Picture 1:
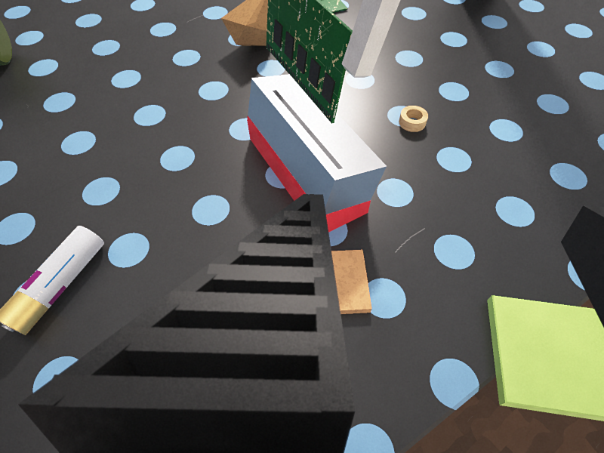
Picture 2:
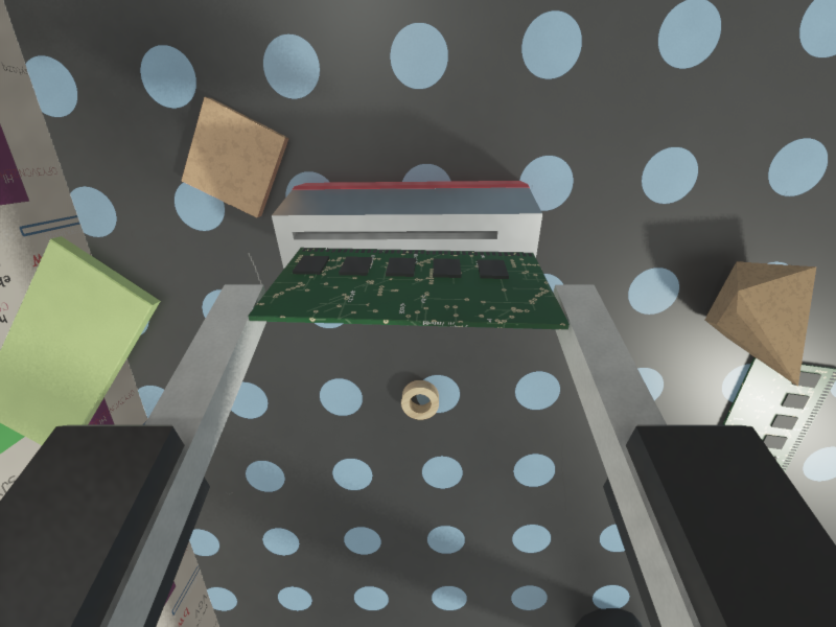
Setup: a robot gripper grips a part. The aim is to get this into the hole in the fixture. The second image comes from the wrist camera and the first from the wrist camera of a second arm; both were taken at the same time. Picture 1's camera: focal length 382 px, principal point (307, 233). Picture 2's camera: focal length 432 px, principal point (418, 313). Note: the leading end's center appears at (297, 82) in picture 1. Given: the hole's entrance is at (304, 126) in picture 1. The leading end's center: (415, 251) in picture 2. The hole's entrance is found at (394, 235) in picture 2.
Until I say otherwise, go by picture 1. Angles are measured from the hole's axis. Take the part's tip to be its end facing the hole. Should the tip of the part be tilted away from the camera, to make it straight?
No
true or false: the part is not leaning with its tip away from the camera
false
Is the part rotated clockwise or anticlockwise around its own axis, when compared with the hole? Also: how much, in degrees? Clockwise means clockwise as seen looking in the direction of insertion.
clockwise, 1 deg
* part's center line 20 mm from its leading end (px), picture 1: (301, 48)
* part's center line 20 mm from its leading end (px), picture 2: (412, 276)
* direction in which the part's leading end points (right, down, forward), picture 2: [0.04, -0.49, 0.87]
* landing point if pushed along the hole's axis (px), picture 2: (418, 223)
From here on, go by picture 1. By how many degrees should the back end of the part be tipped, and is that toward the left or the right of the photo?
4°, toward the right.
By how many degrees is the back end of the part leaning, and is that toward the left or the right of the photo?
4°, toward the left.
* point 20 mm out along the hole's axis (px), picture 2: (389, 259)
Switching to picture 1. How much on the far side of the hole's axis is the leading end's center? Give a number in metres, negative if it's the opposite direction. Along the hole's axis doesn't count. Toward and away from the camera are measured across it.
0.005
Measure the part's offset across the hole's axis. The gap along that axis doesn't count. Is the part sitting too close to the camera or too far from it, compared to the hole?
Too far
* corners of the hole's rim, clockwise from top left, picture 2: (292, 231), (498, 230), (497, 239), (293, 239)
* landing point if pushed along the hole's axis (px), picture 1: (289, 118)
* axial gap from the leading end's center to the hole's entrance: 0.024 m
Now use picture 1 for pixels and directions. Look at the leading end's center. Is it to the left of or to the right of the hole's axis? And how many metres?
left, 0.010 m
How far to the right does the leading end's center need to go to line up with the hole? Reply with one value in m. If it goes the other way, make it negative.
0.010
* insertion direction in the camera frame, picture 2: [0.04, -0.58, 0.82]
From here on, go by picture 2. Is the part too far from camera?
No
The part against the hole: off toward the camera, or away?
toward the camera
